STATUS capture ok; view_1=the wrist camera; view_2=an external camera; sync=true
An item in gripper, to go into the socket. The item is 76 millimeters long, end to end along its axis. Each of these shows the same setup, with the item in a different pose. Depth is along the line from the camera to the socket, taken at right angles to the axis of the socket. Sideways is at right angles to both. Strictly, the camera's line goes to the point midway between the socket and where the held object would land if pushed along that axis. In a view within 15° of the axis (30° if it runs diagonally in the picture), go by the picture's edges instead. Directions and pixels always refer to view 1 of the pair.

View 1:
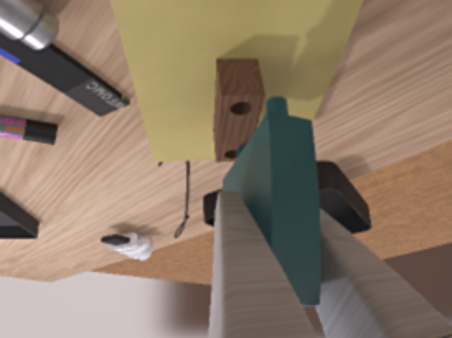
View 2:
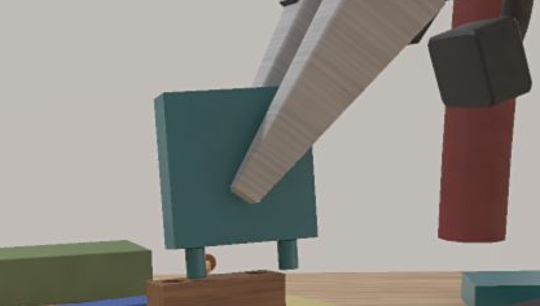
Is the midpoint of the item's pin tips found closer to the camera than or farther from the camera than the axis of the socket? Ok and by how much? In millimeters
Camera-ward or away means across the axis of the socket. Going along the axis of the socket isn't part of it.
6.4 mm closer
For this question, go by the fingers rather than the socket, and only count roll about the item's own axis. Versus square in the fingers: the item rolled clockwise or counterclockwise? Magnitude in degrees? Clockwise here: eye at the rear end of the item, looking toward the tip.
0°
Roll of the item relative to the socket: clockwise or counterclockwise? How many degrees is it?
11° clockwise
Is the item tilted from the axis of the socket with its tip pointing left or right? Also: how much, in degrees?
5° right
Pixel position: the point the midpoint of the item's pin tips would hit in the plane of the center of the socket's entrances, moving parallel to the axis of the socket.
(259, 124)
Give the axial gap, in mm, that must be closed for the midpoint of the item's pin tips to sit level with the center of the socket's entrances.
1.6 mm

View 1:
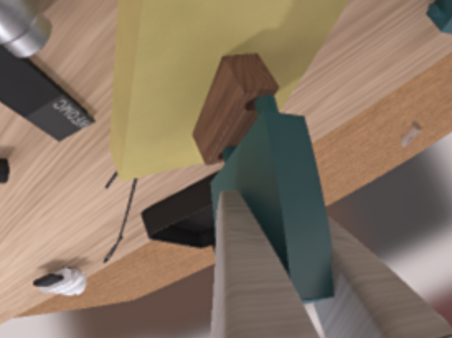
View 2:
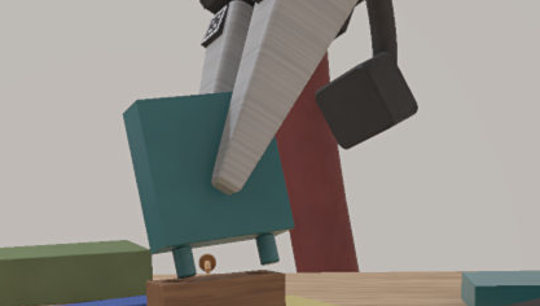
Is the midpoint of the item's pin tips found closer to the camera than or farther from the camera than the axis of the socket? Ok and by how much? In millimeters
5.5 mm closer
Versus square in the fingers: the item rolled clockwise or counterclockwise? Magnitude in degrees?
4° clockwise
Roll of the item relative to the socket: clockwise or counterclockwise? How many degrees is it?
1° clockwise
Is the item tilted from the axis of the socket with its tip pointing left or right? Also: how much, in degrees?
15° right
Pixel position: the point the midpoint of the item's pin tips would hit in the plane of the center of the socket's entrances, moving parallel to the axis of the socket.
(244, 122)
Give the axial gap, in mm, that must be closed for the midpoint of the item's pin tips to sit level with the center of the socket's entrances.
2.3 mm

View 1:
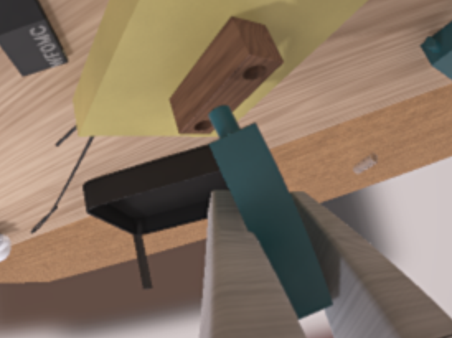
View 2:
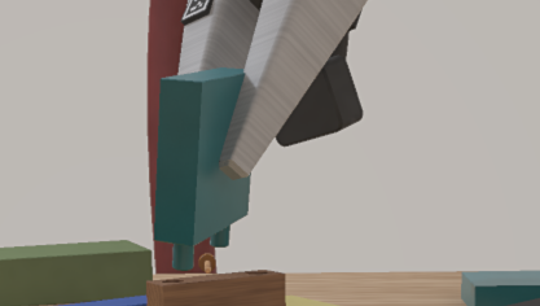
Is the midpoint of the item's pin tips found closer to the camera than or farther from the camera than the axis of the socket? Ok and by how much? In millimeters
2.7 mm farther
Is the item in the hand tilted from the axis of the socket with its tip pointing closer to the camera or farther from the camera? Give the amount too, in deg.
7° closer
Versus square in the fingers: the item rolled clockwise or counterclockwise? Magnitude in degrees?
22° counterclockwise
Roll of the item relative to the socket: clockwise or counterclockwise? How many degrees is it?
40° counterclockwise
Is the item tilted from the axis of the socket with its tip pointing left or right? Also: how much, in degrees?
8° left
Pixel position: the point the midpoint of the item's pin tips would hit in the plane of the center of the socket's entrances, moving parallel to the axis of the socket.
(216, 107)
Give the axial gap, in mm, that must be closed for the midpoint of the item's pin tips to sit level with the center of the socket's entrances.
9.1 mm

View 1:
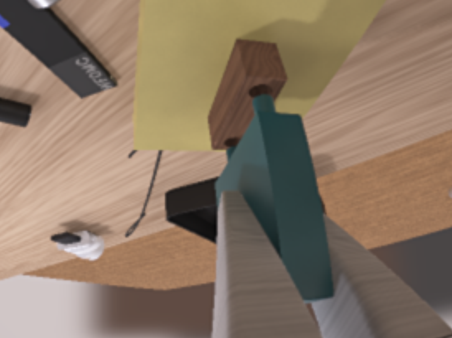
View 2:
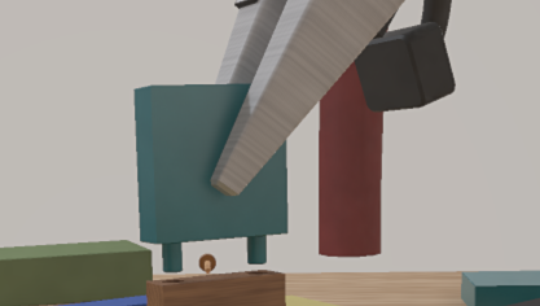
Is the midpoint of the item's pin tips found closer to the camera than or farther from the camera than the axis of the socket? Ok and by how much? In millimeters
0.0 mm
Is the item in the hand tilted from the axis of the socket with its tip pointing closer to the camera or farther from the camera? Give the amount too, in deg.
0°
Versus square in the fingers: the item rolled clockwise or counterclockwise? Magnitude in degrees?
0°
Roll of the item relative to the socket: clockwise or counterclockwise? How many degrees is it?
0°
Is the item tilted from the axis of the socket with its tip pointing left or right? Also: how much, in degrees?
0°
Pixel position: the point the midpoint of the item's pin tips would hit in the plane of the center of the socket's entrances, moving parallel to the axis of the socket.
(245, 119)
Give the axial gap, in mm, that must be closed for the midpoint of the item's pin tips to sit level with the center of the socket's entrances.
4.0 mm
